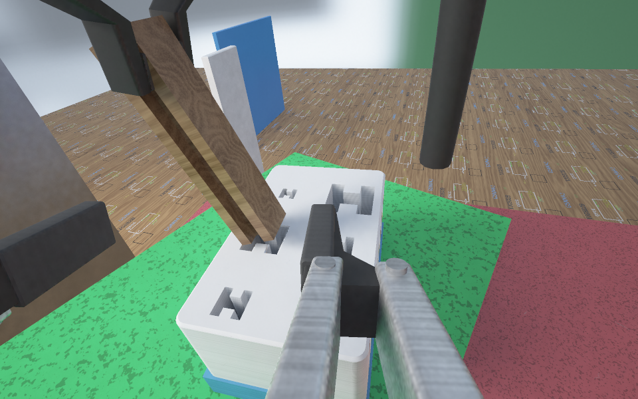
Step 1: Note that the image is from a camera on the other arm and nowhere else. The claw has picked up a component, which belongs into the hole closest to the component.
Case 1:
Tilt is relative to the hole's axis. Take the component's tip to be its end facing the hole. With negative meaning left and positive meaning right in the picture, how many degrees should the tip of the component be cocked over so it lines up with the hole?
-17°
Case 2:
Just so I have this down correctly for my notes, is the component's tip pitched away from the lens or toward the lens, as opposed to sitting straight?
Toward
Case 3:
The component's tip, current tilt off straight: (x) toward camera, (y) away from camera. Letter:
x
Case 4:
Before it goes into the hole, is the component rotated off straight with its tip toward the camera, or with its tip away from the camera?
It's rotated with its tip toward the camera.
